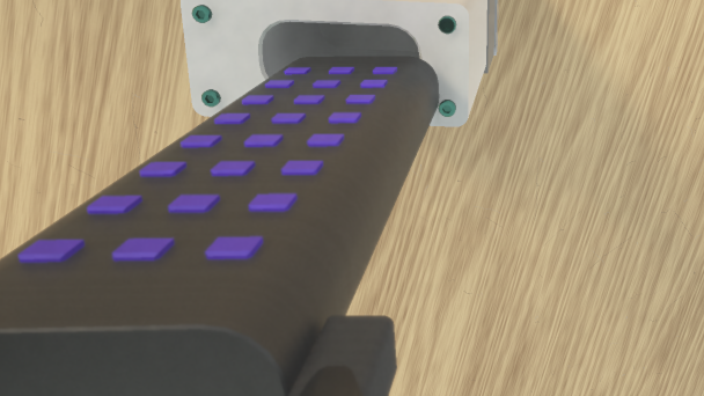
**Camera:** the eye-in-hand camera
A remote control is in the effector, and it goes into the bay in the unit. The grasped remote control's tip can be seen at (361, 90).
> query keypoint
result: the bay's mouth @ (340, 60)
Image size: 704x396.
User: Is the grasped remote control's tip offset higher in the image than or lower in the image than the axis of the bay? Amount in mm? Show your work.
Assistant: Leading end at (361, 90), bay at (340, 60)
Gap along the axis ≈ 2.3 mm
Pushed straight in, it lands at (363, 88)
Its miss has a component of 27.7 px down in the image
Scale that way ≈ 3.65 px/mm
Offset = 27.7 / 3.65 = 7.6 mm
Answer: lower, 7.6 mm
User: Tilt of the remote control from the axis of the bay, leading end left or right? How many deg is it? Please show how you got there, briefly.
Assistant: Leading end at (361, 90)
50 mm back along its center line: (298, 161)
If it were straight, that would be at (289, 177)
The difference has a component of 11.0 px right
At about 5.28 px/mm, that's 11.0 / 5.28 = 2.1 mm
Its rear end leans asin(2.1 / 50) = 2° that way, so its leading end points left
Answer: left, 2°
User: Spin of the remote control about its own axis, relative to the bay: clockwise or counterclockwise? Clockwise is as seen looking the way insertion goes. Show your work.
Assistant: Across its leading end, its midline runs from (283, 91) to (439, 90)
Matched to the bay, that would run from (282, 88) to (439, 93)
So it's rolled about 2° counterclockwise
Answer: counterclockwise
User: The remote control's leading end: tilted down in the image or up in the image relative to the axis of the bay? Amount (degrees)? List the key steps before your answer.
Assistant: Leading end at (361, 90)
50 mm back along its center line: (298, 161)
If it were straight, that would be at (289, 177)
The difference has a component of 15.2 px up in the image
At about 4.85 px/mm, that's 15.2 / 4.85 = 3.1 mm
Its rear end leans asin(3.1 / 50) = 4° that way, so its leading end points down in the image
Answer: down, 4°
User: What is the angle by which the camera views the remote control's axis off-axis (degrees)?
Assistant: 20°
